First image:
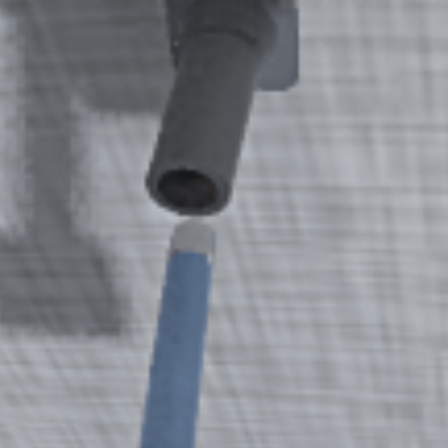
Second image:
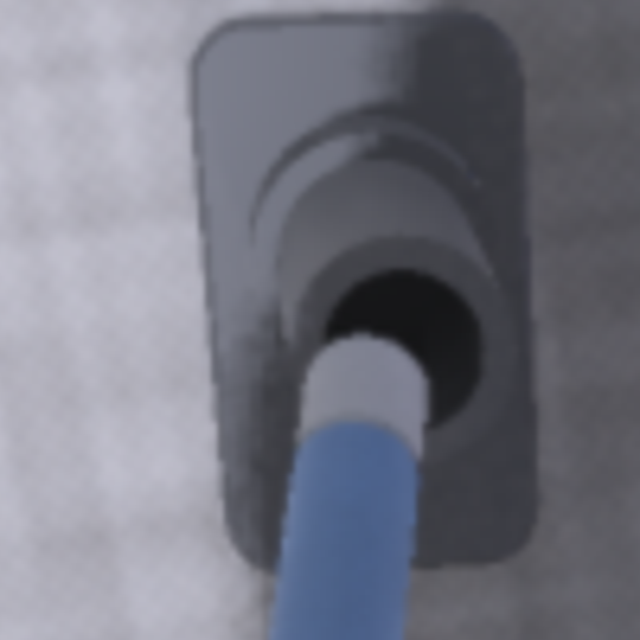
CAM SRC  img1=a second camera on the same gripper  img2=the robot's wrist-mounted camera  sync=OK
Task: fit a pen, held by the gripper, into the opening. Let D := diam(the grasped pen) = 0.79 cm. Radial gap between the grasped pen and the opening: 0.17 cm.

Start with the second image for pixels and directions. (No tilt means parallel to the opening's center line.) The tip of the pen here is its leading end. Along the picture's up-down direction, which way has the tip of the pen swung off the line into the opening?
Upward
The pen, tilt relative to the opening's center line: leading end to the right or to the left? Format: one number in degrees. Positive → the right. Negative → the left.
7
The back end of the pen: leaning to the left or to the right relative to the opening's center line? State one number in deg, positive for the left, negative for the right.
7
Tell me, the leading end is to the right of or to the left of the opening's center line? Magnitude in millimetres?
3 mm left
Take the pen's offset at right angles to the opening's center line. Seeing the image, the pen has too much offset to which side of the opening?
The left
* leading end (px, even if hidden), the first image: (193, 236)
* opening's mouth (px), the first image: (188, 189)
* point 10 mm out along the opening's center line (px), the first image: (177, 232)
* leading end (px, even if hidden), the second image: (367, 382)
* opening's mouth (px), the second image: (403, 352)
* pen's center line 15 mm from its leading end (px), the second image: (351, 512)
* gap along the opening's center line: 10 mm
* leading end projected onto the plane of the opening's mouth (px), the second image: (359, 350)
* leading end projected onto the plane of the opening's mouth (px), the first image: (204, 191)
